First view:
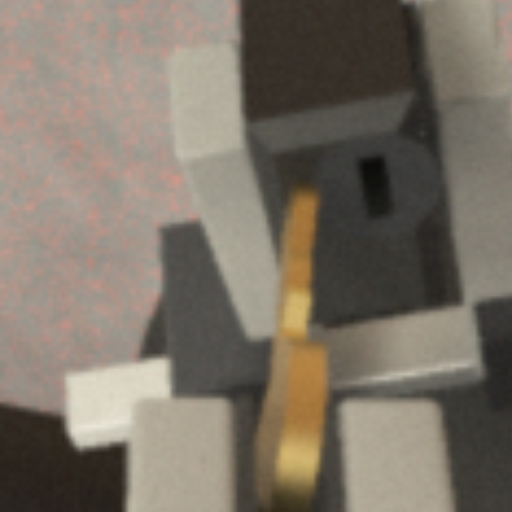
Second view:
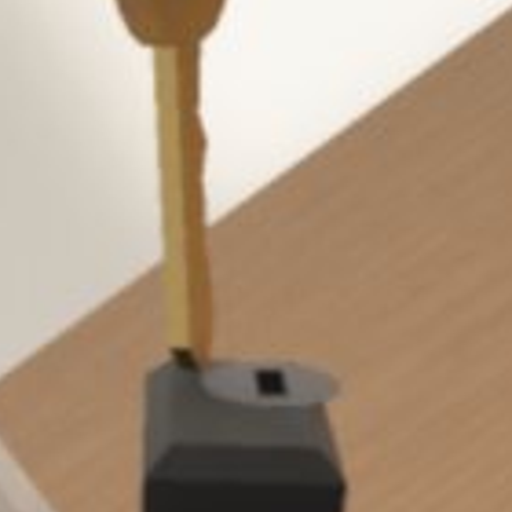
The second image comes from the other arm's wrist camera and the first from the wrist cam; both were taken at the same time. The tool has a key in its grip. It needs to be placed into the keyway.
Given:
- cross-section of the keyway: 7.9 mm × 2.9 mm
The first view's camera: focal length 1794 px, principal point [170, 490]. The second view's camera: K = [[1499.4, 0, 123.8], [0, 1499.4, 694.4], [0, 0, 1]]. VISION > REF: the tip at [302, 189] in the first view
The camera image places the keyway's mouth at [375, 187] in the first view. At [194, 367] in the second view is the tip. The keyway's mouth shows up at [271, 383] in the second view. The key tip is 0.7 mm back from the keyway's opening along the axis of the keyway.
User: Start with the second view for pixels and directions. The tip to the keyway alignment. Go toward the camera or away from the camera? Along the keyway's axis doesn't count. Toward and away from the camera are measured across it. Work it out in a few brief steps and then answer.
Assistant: The second view: tip at [194, 367], keyway at [271, 383]
The first view: tip at [302, 189], keyway at [375, 187]
Let g be the gap along the axis, d the offset away from the second view's camera, and s the offset to the right in the second view
s ≈ -7.4 mm
In the second view it looks 1.1 mm out along the axis: 0.95 g + 0.31 d + 0.01 s = 1.1
In the first view it looks -0.8 mm out along the axis: 0.61 g - 0.79 d + 0.01 s = -0.8
Solving: g = 0.7 mm, d = 1.5 mm
=> toward

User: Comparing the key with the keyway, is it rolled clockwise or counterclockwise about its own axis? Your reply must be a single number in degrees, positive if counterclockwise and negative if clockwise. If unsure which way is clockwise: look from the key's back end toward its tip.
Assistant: -22
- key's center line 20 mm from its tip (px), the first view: [292, 321]
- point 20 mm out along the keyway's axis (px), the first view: [391, 317]
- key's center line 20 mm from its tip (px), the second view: [183, 147]
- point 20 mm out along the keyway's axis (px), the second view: [287, 162]
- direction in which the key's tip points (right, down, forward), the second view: [0.07, 0.87, 0.49]
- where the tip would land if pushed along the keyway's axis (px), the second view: [193, 374]
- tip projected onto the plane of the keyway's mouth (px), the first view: [301, 184]

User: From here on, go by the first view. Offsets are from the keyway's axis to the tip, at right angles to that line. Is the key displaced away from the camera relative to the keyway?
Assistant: No

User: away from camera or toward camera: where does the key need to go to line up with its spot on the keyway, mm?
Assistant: away from camera, 1.4 mm
